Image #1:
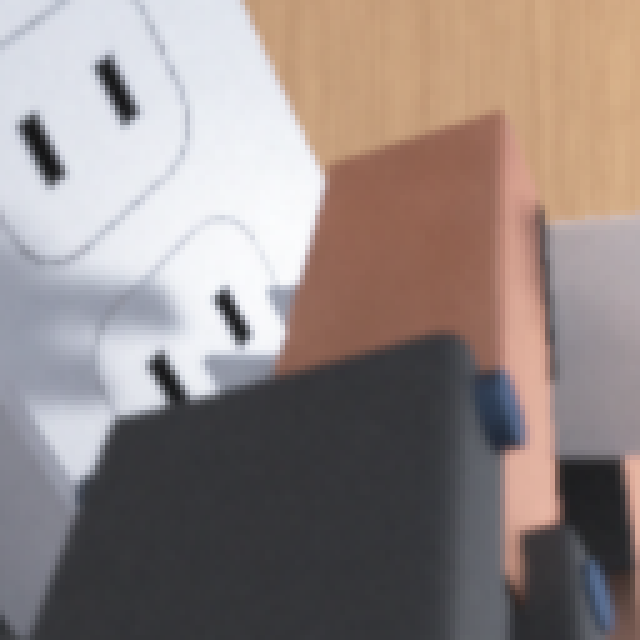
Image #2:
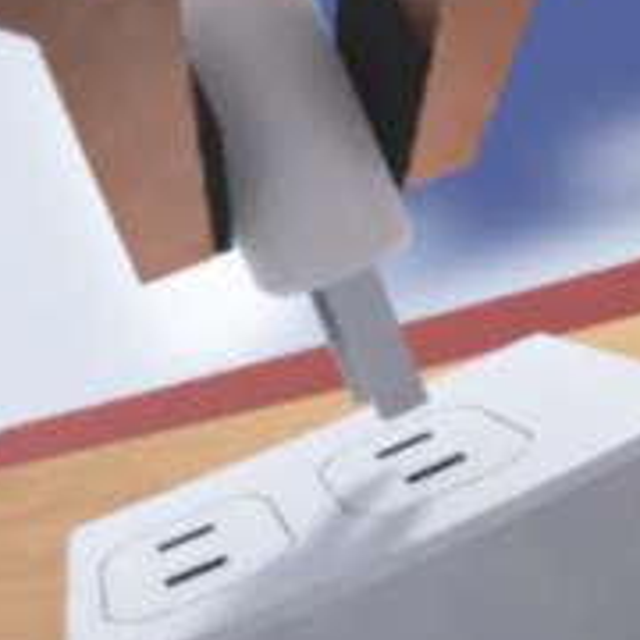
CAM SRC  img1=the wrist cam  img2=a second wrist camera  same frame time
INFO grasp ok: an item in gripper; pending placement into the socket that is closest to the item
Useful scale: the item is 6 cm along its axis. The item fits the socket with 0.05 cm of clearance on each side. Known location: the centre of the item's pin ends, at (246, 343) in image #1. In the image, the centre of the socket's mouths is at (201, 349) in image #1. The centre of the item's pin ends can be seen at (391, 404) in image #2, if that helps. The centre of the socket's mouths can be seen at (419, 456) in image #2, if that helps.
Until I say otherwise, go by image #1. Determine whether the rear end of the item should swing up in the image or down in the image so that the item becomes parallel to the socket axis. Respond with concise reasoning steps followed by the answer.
Tip at (246, 343)
30 mm back along its center line: (460, 341)
If it were straight, that would be at (460, 355)
The difference has a component of 14.3 px up in the image
At about 9.94 px/mm, that's 14.3 / 9.94 = 1.4 mm
Its rear end leans asin(1.4 / 30) = 3° that way, so its tip points down in the image
Answer: Down

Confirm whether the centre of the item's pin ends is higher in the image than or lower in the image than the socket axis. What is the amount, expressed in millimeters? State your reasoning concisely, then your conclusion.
Tip at (246, 343), socket at (201, 349)
Gap along the axis ≈ 7.7 mm
Pushed straight in, it lands at (199, 340)
Its miss has a component of 8.8 px up in the image
Scale that way ≈ 8.53 px/mm
Offset = 8.8 / 8.53 = 1.0 mm
Answer: Higher, 1.0 mm

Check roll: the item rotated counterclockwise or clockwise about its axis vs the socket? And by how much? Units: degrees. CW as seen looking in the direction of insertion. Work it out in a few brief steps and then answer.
Across its tip, its midline runs from (233, 321) to (258, 365)
Matched to the socket, that would run from (233, 321) to (258, 365)
So it's rolled about 0°
Answer: 0°

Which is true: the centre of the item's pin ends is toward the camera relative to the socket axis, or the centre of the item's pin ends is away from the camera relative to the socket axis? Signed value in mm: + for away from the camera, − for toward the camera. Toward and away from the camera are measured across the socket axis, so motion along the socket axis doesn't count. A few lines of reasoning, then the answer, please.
Image #1: tip at (246, 343), socket at (201, 349)
Image #2: tip at (391, 404), socket at (419, 456)
Let g be the gap along the axis, d the offset away from image #1's camera, and s the offset downward in image #1
s ≈ -1.0 mm
In image #1 it looks 4.9 mm out along the axis: 0.69 g + 0.73 d = 4.9
In image #2 it looks 7.3 mm out along the axis: 0.94 g + 0.29 d - 0.16 s = 7.3
Solving: g = 7.8 mm, d = -0.7 mm
Answer: -0.7
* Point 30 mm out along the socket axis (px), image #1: (402, 362)
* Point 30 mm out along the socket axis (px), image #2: (339, 234)
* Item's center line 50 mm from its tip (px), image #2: (233, 30)
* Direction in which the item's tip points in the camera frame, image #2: [0.39, 0.91, 0.14]
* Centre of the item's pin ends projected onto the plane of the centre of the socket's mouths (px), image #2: (410, 459)

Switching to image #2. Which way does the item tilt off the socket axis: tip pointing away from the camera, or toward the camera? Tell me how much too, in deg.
Toward, 1°

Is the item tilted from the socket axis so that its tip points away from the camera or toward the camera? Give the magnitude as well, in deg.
Toward, 1°
